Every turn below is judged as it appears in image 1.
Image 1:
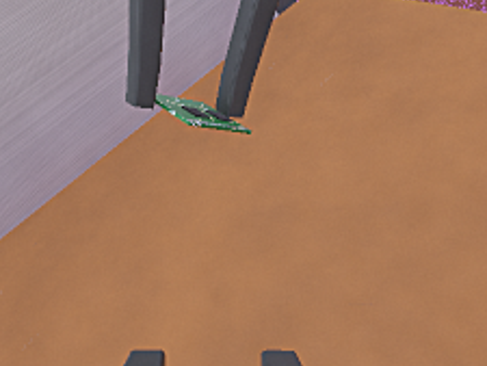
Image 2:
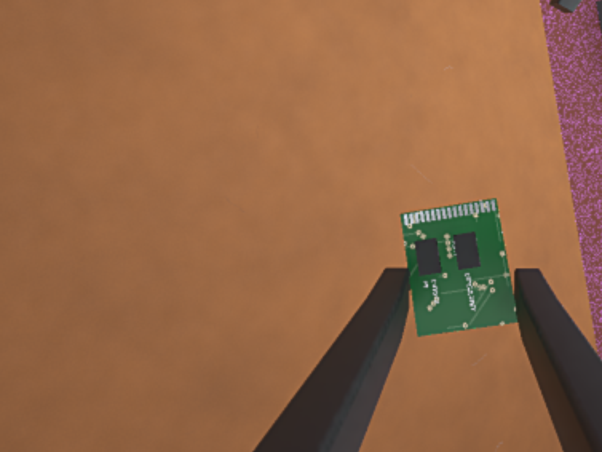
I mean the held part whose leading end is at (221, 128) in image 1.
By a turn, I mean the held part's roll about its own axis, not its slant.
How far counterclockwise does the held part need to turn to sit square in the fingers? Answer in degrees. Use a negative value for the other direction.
5
